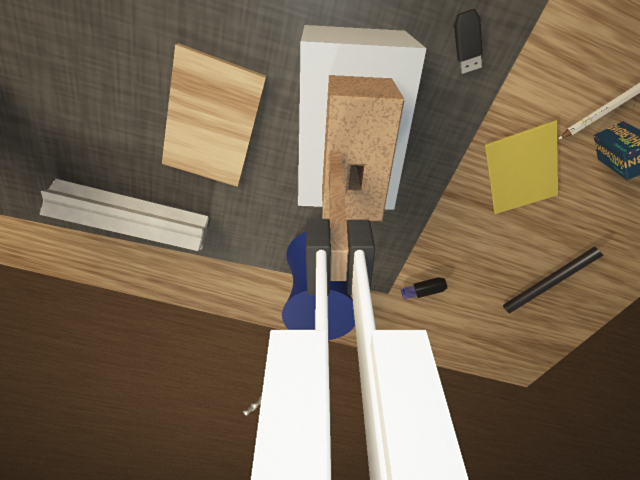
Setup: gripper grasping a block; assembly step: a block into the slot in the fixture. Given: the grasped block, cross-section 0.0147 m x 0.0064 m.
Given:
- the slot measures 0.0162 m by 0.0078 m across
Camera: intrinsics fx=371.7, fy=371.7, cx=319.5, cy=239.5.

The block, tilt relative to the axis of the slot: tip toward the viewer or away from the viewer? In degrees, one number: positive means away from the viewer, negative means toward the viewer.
0
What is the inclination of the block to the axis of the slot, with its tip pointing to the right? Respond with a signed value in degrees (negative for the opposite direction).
1
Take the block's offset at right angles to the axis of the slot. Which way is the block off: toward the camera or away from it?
Toward the camera, 12.1 mm.
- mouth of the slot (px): (356, 179)
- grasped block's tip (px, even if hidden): (335, 163)
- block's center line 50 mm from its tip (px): (336, 212)
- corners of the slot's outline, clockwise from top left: (350, 166), (364, 166), (361, 192), (348, 191)
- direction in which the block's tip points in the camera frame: [0.02, -0.60, 0.80]
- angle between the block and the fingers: 1°
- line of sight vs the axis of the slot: 28°
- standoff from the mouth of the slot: 1.4 mm
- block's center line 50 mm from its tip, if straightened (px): (338, 212)
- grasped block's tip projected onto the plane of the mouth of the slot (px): (335, 162)
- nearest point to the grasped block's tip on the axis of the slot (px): (356, 180)
